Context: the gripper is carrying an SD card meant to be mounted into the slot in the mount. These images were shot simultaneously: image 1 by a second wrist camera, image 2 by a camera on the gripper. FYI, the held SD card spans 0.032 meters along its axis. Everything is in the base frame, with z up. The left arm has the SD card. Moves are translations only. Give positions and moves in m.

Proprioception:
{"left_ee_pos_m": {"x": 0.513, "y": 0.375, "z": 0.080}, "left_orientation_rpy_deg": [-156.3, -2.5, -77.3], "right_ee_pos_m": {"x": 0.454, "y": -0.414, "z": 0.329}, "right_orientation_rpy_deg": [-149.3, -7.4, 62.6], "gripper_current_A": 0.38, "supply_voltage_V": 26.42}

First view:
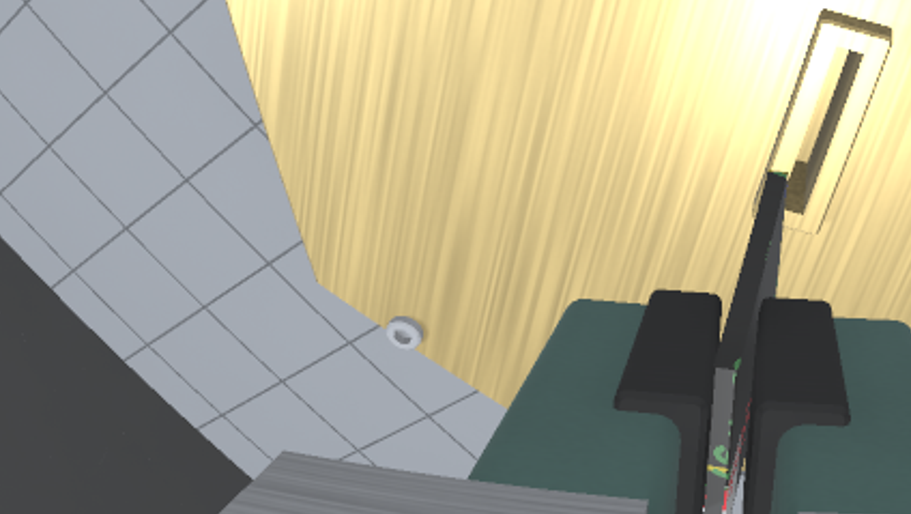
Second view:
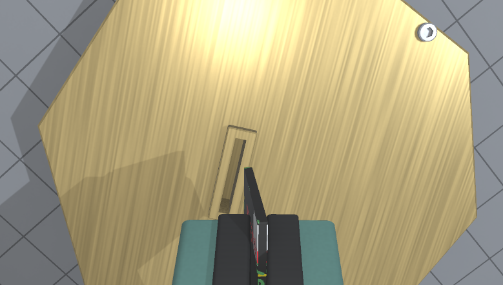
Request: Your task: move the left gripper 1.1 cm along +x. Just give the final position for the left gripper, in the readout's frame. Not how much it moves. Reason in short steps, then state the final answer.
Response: Now at {"x": 0.513, "y": 0.375, "z": 0.080}
Move by {"x": 0.011, "y": 0.000, "z": 0.000}
x: 0.513 + 0.011 = 0.524
y: 0.375 + 0.000 = 0.375
z: 0.080 + 0.000 = 0.080
Final answer: {"x": 0.524, "y": 0.375, "z": 0.080}
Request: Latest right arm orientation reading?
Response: [-149.3, -7.4, 62.6]
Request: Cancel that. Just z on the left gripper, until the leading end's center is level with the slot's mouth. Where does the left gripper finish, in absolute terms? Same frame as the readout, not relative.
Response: {"x": 0.513, "y": 0.375, "z": 0.053}
